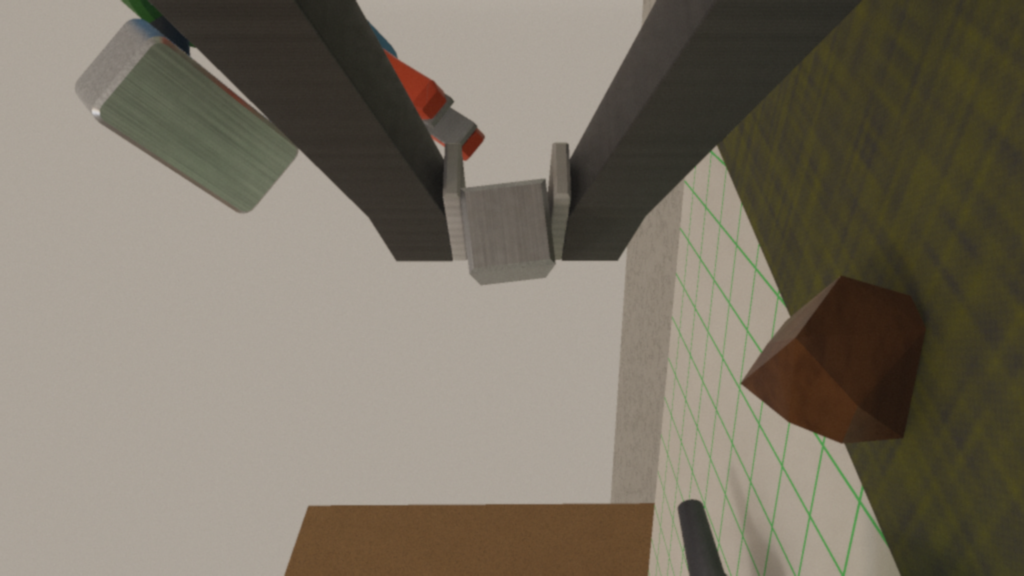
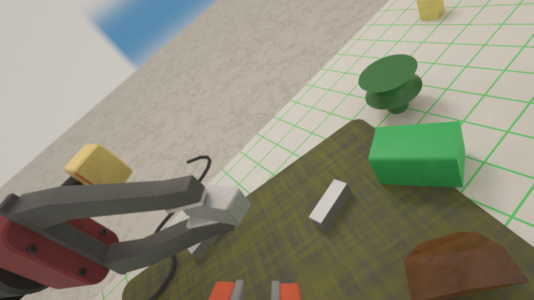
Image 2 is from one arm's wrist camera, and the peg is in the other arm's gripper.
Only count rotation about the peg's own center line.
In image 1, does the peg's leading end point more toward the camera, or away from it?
away
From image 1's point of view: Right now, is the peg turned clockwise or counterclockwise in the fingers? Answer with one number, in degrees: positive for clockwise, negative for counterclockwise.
-6
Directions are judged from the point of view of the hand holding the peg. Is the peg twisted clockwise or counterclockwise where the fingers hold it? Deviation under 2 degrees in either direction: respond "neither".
counterclockwise
